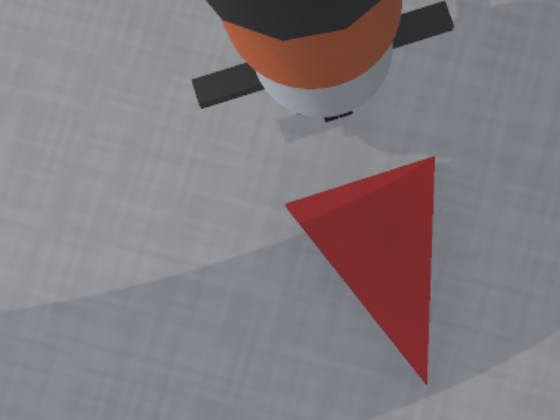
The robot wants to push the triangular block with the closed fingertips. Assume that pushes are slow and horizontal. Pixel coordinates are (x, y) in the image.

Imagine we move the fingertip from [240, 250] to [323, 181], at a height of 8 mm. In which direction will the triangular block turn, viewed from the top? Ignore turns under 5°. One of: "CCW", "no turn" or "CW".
CW
